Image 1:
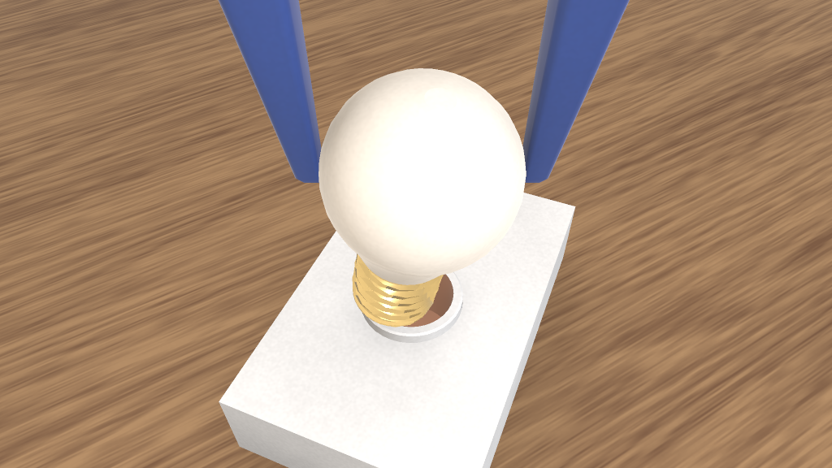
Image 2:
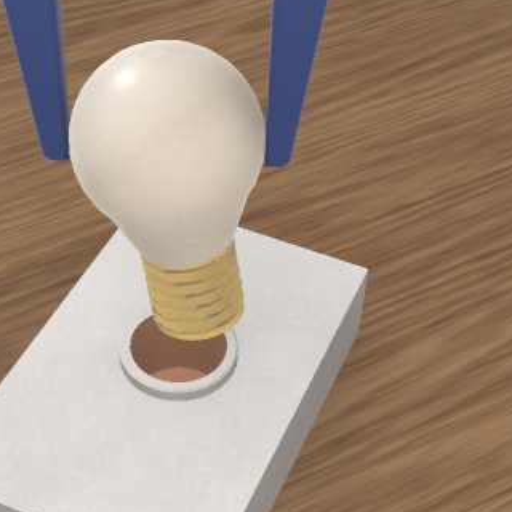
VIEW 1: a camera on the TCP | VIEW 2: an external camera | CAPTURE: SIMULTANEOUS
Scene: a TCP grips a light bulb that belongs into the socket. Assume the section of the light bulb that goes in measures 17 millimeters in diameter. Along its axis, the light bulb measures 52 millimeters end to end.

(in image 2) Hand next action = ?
Tilt the light bulb's back end 9° to the right and 8° toward the viewer, pivoting on its bottom. Move the light bulb 4 mm to the left and 3 mm toward the viewer. Then push it straight in.
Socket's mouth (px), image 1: [411, 292]
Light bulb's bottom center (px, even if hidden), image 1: [393, 291]
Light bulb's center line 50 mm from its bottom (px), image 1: [437, 112]
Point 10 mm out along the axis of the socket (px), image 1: [410, 261]
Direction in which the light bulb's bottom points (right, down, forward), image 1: [-0.15, 0.57, 0.81]
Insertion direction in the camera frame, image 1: [0.01, 0.68, 0.73]
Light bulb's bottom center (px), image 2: [199, 312]
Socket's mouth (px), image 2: [178, 344]
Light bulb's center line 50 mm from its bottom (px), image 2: [153, 65]
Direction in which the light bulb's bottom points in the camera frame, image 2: [0.13, 0.80, 0.59]
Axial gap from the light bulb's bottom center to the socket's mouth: 5 mm
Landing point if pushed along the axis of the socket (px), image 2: [199, 330]
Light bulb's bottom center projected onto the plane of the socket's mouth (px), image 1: [393, 305]
